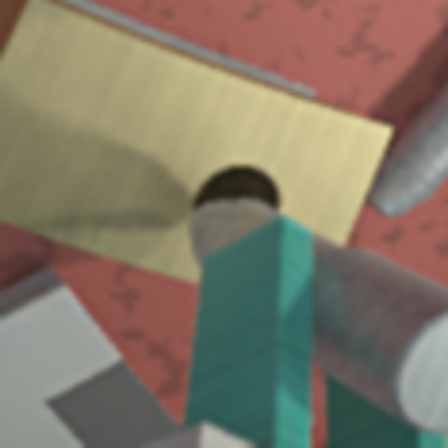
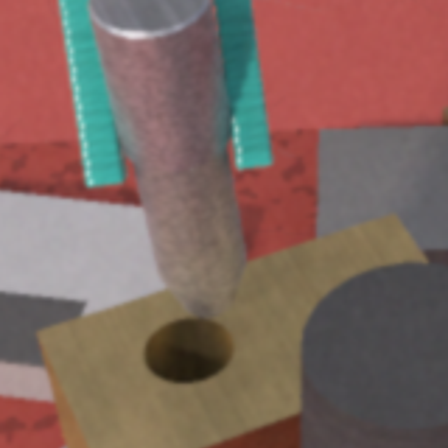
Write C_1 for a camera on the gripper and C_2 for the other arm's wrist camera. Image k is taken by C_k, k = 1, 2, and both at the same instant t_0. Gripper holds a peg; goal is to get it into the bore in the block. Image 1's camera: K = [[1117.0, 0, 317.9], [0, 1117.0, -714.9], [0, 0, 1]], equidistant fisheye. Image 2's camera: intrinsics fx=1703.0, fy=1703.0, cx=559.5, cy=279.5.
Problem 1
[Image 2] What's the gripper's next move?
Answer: Tilt the peg's tail end 2 degrees away from the camera, pivoting on its tip. Move the peg 4.3 mm left and 4.5 mm towards the camera. Then guide it straight in.
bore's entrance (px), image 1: [237, 205]
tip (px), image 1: [214, 226]
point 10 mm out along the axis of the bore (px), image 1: [264, 223]
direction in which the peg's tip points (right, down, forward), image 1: [-0.48, 0.43, 0.76]
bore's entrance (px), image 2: [189, 350]
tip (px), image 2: [209, 298]
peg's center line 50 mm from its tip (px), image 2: [160, 55]
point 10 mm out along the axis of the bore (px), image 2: [181, 306]
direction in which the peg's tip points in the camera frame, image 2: [-0.02, 0.68, 0.74]
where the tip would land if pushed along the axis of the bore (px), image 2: [213, 325]
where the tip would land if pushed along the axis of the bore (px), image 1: [198, 214]
